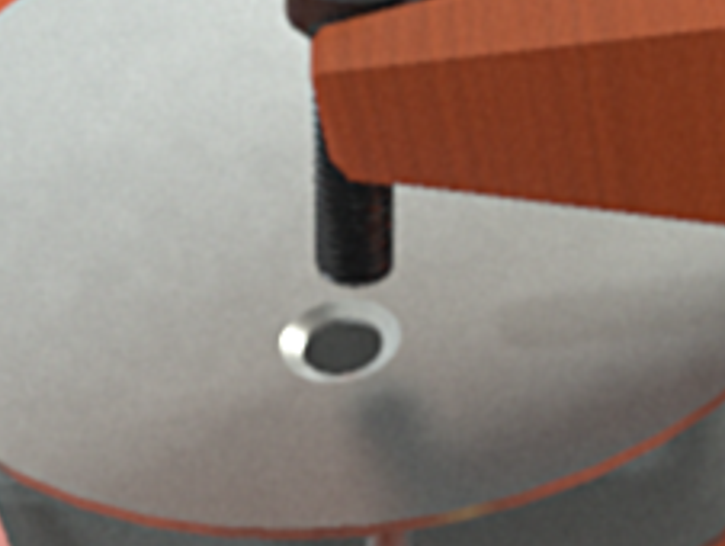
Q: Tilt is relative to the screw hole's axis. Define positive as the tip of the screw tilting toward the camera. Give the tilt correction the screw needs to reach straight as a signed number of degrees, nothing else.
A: -3

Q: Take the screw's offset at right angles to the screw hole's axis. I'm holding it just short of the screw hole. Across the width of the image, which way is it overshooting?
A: To the right.

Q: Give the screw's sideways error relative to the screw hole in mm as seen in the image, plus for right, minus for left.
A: +2.8 mm

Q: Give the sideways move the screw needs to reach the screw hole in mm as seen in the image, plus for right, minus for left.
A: -2.8 mm

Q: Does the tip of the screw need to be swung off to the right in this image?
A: Yes.

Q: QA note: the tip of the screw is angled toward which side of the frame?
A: Left

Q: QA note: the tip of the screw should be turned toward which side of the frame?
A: Right
